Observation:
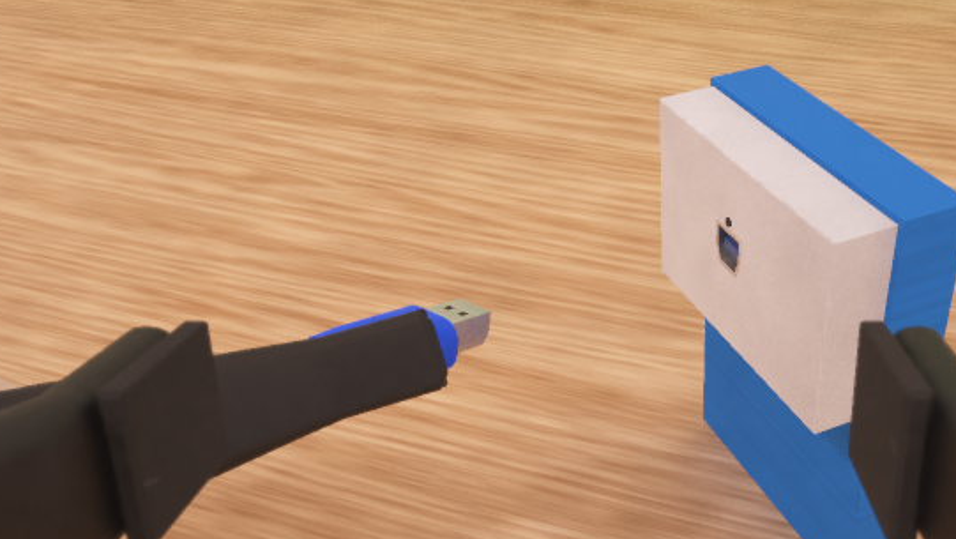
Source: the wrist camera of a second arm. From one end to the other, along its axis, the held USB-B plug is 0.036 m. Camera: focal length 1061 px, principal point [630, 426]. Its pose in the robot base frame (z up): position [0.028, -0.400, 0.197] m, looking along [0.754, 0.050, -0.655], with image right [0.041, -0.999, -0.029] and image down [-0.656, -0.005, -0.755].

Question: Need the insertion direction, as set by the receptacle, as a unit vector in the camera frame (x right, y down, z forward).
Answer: [0.90, -0.30, 0.31]

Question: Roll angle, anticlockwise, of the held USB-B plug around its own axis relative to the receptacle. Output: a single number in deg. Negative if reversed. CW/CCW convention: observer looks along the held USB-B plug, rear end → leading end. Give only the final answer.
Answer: 4.0

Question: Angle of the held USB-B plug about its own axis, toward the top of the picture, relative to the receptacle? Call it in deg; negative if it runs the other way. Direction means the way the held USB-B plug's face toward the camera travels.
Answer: 4.0

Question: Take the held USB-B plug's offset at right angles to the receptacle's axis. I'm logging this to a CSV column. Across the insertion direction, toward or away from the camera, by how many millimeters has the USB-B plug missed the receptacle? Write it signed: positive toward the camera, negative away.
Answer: 1

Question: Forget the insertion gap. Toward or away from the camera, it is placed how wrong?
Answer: Too much toward the camera

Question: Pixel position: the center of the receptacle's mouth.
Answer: [728, 250]

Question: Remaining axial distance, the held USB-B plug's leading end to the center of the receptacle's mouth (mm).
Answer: 57 mm

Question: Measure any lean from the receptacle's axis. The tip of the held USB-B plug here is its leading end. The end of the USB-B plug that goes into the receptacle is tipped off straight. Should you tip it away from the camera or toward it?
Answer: toward

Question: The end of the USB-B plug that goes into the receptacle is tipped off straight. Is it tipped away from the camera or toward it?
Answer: away

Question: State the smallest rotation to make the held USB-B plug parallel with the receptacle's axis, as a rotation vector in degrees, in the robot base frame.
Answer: [-16, -9, -29]

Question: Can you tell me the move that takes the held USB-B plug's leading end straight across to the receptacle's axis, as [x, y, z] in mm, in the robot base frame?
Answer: [1.1, 0.6, -0.9]

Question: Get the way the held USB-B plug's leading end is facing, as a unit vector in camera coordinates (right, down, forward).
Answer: [0.55, -0.30, 0.78]

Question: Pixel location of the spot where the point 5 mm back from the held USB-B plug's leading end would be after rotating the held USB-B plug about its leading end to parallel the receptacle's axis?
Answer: [449, 329]

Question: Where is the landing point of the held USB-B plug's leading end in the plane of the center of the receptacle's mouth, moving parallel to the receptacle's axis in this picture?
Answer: [731, 249]

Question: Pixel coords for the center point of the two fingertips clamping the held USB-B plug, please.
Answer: [424, 347]

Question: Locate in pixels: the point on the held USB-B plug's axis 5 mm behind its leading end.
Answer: [456, 327]

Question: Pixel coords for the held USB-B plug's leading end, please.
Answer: [474, 322]
